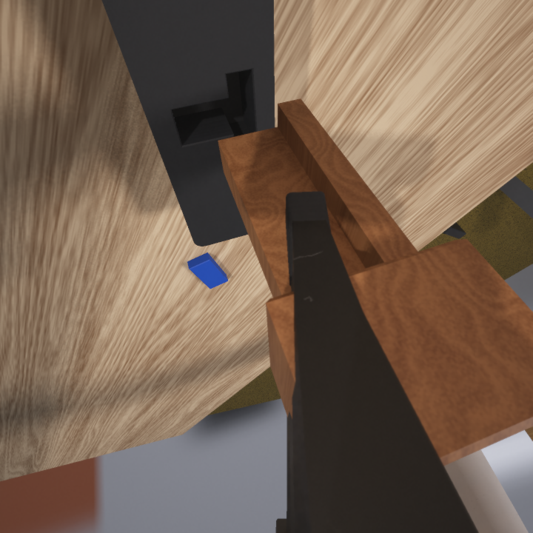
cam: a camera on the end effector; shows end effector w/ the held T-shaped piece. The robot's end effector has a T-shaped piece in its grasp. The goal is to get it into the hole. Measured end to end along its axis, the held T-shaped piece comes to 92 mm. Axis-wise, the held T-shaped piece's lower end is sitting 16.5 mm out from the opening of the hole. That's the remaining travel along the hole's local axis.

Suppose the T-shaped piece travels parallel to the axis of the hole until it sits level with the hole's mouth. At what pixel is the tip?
(245, 119)

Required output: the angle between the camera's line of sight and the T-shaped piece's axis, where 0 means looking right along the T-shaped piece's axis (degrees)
38 degrees

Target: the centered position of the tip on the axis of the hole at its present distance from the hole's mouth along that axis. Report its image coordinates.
(228, 147)

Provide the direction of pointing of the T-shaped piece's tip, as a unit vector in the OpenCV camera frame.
[-0.32, -0.79, 0.52]

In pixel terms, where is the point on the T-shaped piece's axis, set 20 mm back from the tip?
(279, 184)

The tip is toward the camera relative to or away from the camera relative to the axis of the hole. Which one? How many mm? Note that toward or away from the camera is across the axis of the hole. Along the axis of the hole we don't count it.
Away, 4.7 mm

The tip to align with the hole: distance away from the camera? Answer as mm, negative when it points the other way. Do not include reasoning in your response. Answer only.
-4.7

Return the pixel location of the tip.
(259, 145)

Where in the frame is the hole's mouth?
(216, 120)

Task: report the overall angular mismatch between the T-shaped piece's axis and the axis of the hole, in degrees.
1 degree
